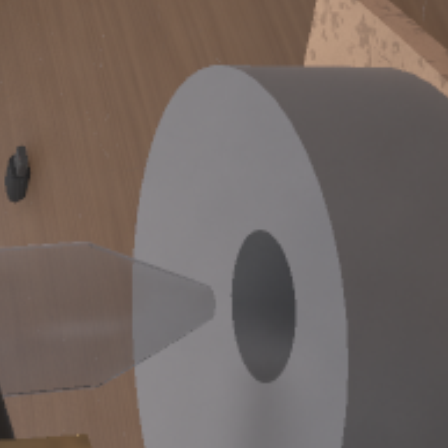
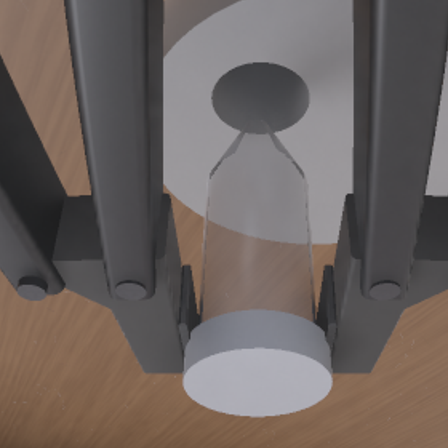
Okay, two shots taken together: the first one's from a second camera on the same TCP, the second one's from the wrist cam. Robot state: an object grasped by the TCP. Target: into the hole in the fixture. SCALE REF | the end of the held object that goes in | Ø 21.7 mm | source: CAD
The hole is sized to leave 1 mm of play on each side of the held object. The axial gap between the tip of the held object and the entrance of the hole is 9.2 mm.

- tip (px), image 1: (208, 302)
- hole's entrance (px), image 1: (261, 306)
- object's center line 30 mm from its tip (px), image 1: (21, 320)
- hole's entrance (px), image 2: (260, 99)
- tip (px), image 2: (256, 128)
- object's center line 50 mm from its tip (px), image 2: (257, 305)
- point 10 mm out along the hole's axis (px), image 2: (260, 128)
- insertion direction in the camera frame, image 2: [0.00, -0.88, 0.47]
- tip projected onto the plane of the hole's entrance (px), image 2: (256, 101)
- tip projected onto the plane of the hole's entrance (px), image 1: (261, 299)

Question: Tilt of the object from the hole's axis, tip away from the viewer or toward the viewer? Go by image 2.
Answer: away

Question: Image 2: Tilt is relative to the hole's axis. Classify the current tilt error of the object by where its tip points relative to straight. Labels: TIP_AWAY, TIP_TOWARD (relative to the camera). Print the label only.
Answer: TIP_AWAY

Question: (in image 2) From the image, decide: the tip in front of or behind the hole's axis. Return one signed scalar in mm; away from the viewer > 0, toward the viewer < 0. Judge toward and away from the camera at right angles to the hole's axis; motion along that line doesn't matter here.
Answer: +0.7

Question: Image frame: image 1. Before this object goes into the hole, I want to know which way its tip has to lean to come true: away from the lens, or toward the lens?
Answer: Toward the lens
